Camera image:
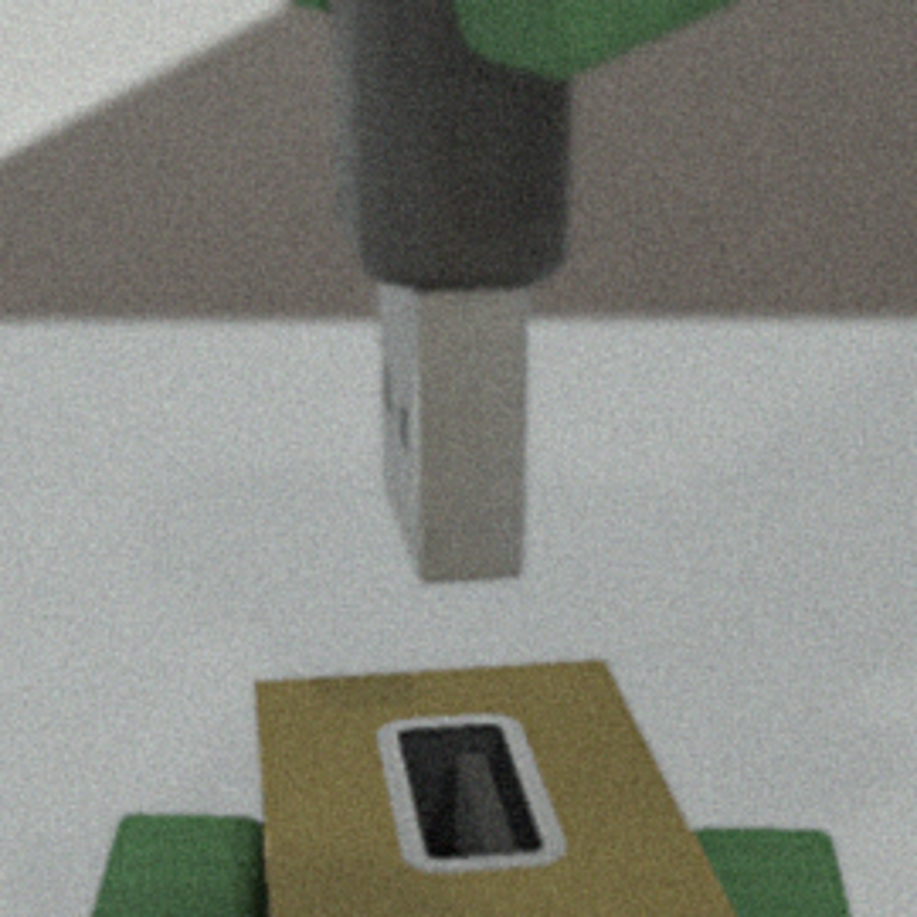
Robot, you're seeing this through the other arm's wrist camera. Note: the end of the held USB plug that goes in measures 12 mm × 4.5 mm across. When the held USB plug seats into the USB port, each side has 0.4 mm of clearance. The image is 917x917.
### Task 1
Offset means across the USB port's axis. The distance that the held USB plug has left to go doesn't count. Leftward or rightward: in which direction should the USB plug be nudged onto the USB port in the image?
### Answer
Rightward

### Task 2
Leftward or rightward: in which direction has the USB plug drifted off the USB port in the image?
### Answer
Leftward

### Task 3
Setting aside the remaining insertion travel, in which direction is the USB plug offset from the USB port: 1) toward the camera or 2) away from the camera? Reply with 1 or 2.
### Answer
2

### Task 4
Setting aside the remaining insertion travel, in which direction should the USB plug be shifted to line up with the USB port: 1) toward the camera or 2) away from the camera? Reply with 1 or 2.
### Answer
1

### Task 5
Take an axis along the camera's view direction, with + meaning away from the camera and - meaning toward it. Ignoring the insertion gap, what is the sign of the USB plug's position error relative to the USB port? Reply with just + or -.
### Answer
+
